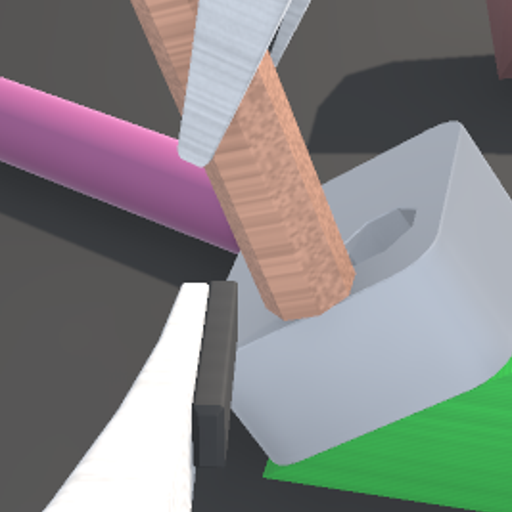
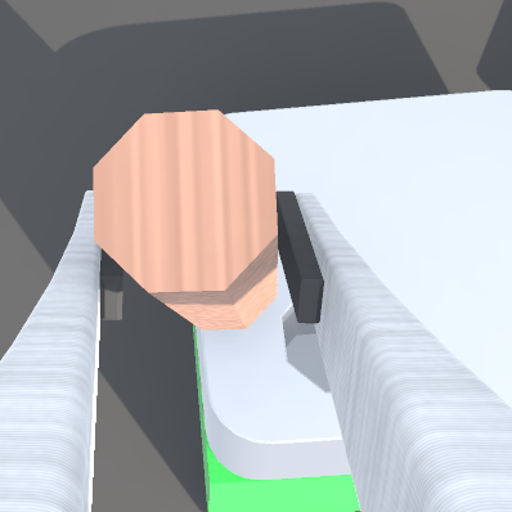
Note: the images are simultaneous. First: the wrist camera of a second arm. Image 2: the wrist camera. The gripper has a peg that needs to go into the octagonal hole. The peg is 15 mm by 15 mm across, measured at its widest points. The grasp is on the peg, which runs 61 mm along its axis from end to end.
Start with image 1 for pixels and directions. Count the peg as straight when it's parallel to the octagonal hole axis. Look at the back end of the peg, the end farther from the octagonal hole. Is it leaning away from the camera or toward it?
Toward it
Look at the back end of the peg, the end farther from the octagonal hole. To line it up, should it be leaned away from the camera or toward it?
Away
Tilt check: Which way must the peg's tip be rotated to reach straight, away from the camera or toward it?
The tip must be rotated 12° toward the camera.
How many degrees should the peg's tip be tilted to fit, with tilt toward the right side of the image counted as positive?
12°
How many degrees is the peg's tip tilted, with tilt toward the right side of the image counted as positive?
-12°
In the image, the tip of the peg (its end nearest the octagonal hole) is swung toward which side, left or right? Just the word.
left
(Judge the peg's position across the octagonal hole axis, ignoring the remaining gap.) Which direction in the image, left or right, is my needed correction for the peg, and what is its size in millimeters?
Right, 15 mm
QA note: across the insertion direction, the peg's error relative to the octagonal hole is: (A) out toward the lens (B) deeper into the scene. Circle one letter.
A
